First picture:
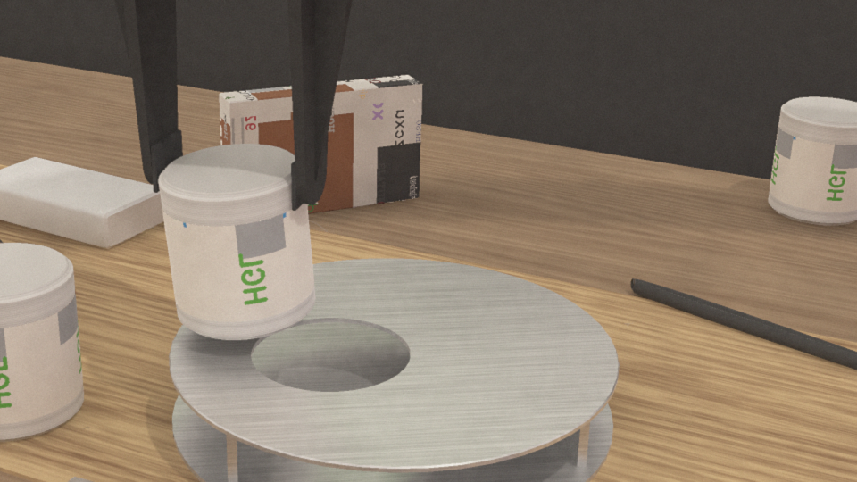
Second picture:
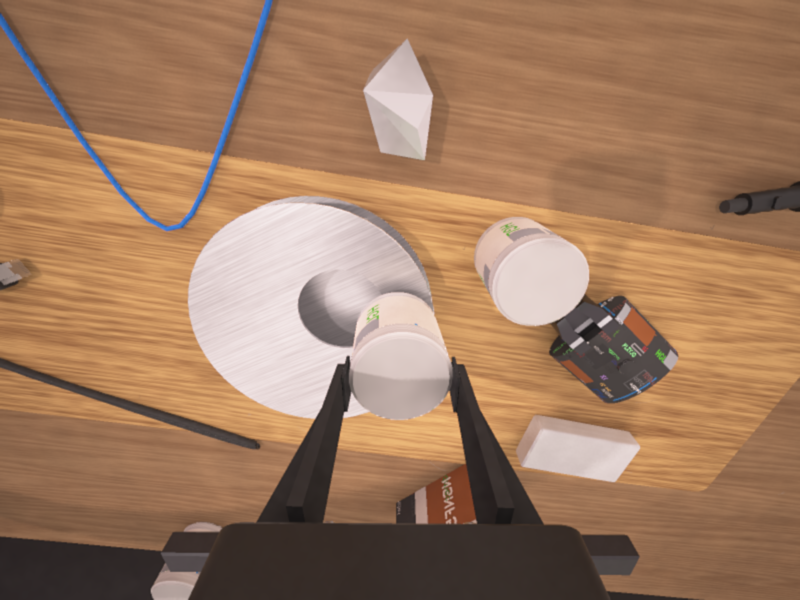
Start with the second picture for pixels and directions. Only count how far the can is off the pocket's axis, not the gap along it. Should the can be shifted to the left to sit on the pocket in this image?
Yes
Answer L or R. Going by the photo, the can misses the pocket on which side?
R
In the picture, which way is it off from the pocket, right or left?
right
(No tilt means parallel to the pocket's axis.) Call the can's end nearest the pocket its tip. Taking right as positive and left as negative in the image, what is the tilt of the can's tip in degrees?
-3°
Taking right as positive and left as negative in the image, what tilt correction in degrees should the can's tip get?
3°
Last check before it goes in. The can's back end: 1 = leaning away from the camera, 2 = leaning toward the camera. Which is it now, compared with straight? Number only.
2
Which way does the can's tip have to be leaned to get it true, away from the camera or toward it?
Toward
